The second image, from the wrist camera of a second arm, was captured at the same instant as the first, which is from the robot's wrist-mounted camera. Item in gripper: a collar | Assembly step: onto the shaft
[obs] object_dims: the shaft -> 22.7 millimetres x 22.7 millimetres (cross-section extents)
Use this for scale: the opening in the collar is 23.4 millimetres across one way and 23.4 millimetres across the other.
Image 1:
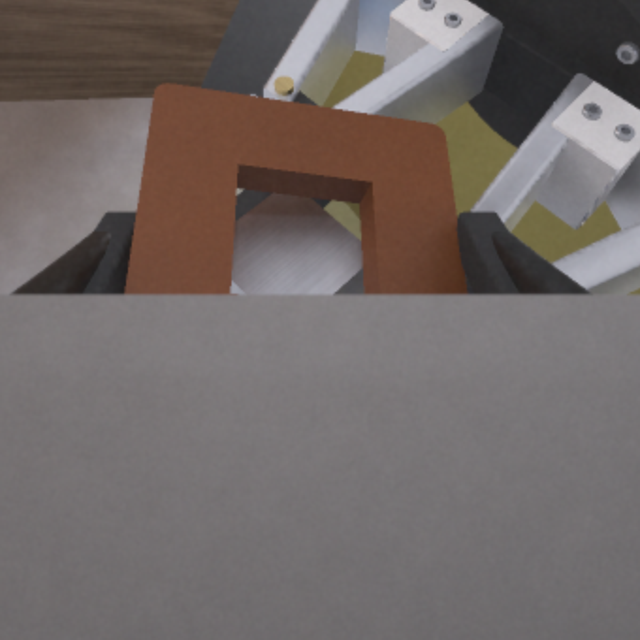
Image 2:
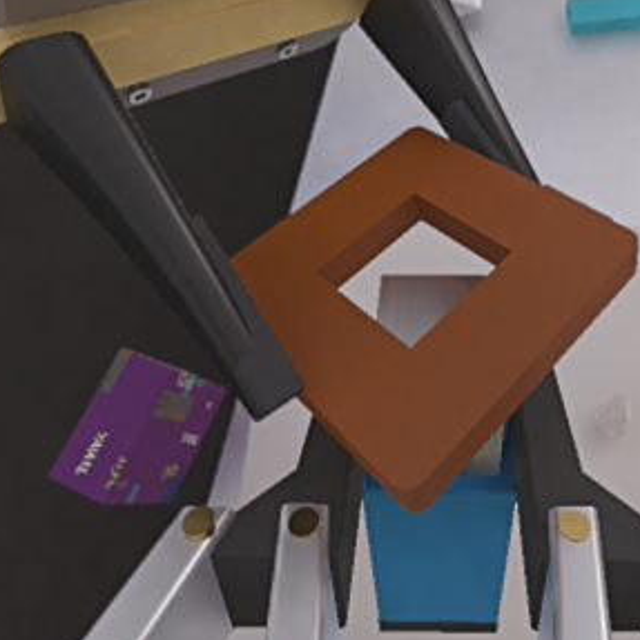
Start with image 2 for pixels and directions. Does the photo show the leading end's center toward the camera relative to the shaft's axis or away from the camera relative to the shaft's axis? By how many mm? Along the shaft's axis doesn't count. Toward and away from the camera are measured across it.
Away, 2 mm
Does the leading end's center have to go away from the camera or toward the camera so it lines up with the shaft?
Toward
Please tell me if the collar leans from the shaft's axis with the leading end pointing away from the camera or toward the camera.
Away
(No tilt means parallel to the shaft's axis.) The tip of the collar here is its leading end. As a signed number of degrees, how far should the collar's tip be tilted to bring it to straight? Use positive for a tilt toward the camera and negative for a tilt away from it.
+4.9°
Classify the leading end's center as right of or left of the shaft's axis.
Left
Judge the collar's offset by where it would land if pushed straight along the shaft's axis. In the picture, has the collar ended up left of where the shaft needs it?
Yes
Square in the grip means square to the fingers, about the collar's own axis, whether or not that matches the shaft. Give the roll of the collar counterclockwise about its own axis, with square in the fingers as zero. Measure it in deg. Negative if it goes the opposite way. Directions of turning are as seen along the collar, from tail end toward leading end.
0.0
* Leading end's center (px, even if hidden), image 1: (296, 254)
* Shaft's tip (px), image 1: (289, 251)
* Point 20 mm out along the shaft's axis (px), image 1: (295, 186)
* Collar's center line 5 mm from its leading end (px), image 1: (303, 240)
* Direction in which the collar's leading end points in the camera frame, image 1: [-0.23, 0.51, 0.83]
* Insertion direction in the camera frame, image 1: [-0.06, 0.56, 0.83]
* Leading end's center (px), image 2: (420, 289)
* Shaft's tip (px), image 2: (440, 321)
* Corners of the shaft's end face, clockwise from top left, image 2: (381, 274), (499, 275), (509, 376), (370, 374)
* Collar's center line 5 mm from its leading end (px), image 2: (415, 270)
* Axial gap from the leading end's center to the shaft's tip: 6 mm
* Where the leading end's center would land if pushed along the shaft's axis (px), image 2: (420, 312)
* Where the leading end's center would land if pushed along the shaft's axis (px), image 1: (294, 271)
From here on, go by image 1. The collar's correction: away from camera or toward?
Away from the camera.
